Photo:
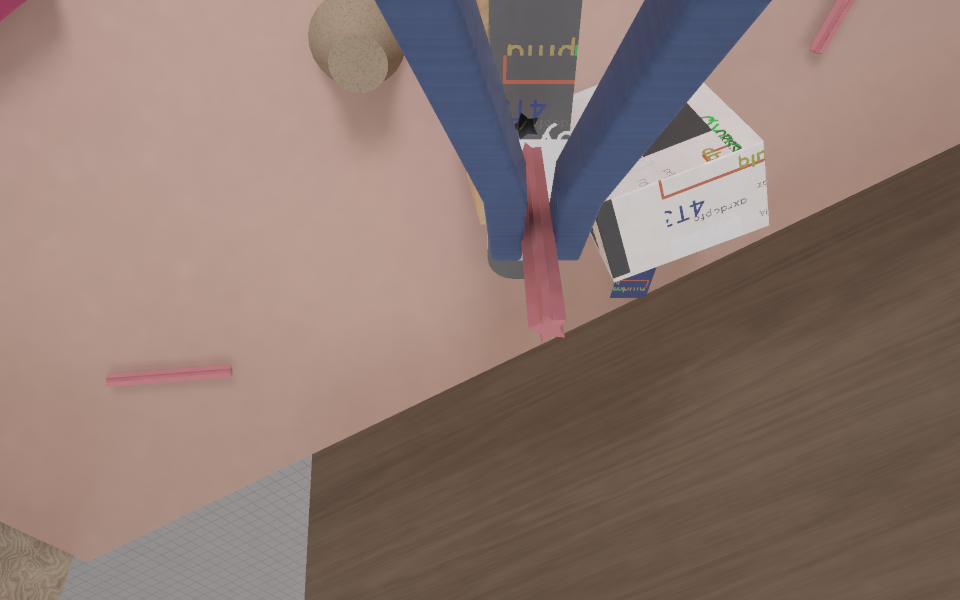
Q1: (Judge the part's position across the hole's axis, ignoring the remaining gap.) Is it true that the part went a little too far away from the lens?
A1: Yes

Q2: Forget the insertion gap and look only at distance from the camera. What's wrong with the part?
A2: Too far from the camera.

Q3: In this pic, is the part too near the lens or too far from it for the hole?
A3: Too far
